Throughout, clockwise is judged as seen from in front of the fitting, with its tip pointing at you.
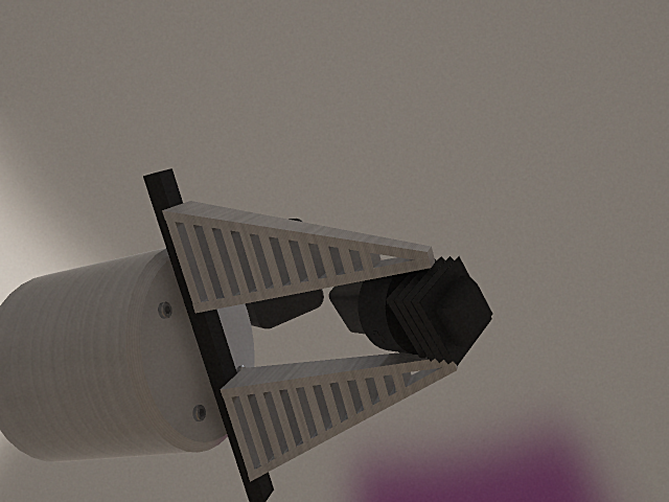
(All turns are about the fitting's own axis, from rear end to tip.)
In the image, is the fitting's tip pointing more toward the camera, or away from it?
toward
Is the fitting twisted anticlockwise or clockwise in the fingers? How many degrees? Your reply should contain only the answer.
anticlockwise, 19°
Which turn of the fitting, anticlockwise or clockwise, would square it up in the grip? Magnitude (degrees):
clockwise, 19°
